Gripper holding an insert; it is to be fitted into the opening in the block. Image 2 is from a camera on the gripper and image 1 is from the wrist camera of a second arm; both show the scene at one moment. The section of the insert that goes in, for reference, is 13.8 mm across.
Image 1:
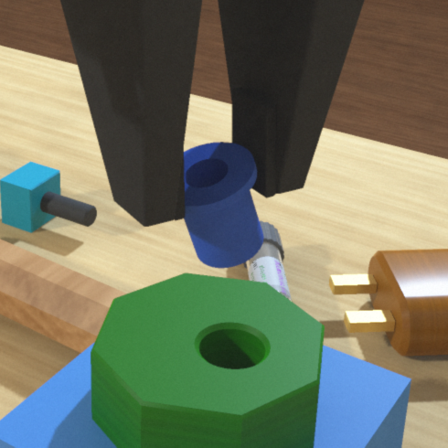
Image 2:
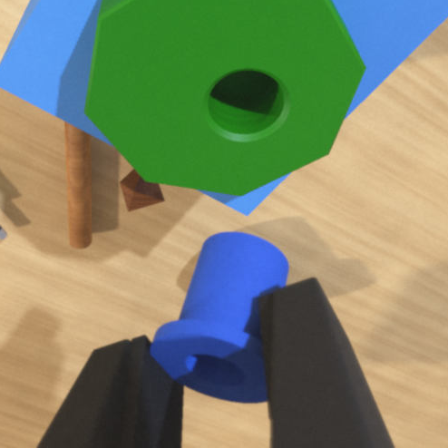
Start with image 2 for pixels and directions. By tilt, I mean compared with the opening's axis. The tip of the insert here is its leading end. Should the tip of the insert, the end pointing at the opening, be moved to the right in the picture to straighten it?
No
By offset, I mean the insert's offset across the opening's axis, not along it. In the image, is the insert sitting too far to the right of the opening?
No
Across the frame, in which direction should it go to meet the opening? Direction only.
right
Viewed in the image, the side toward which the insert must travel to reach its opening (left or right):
Right
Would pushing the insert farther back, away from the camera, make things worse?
Yes
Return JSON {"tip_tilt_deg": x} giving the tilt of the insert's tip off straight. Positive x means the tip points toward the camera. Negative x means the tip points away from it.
{"tip_tilt_deg": 7}
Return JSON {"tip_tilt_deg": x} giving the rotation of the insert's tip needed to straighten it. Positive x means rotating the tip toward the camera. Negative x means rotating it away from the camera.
{"tip_tilt_deg": -7}
